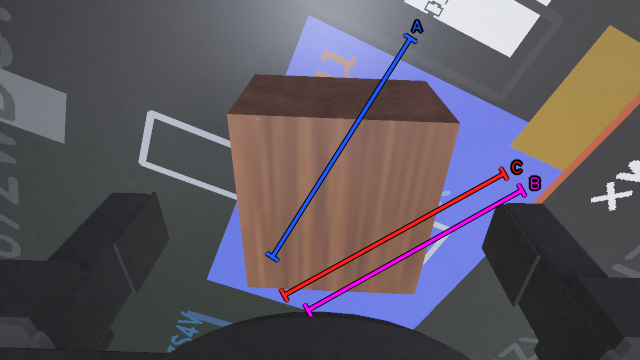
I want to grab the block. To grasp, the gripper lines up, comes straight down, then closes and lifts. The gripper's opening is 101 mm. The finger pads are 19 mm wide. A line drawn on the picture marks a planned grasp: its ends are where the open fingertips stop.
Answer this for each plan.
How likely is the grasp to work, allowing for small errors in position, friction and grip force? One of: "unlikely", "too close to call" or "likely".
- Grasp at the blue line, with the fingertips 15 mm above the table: likely
